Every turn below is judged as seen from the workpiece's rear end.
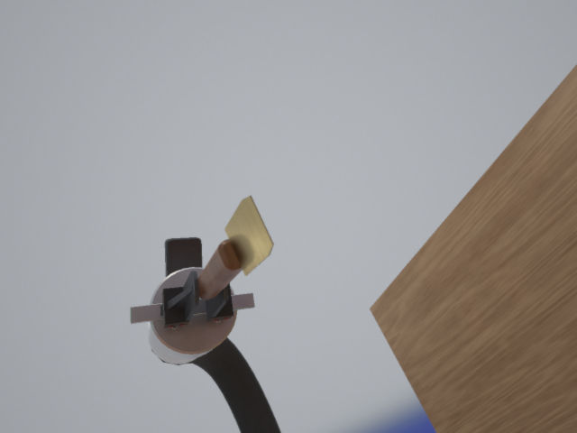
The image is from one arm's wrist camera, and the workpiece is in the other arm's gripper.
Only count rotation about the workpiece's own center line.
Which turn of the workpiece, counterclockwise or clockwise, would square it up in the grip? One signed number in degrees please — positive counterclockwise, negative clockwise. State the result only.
+17
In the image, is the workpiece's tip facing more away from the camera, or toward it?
toward
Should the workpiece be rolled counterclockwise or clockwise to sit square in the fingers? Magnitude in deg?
17° counterclockwise
